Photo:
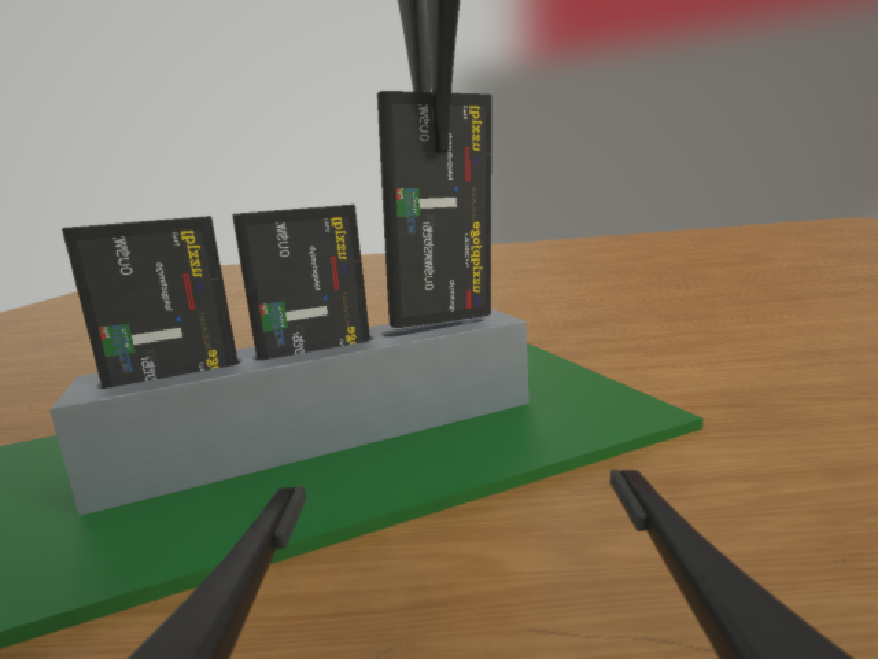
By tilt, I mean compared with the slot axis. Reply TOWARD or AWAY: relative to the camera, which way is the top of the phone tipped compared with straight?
TOWARD

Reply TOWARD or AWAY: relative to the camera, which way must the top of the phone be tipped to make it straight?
AWAY

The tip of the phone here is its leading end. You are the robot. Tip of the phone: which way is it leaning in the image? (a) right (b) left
b

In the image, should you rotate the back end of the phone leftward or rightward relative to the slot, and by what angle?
Leftward, 2.9°

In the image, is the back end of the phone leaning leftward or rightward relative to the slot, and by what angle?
Rightward, 2.9°

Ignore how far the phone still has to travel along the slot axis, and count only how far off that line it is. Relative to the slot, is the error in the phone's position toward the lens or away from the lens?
Toward the lens

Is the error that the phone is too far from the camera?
No

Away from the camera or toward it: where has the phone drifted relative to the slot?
Toward it

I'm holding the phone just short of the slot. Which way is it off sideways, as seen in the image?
Right.

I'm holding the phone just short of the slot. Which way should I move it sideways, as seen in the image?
Left.
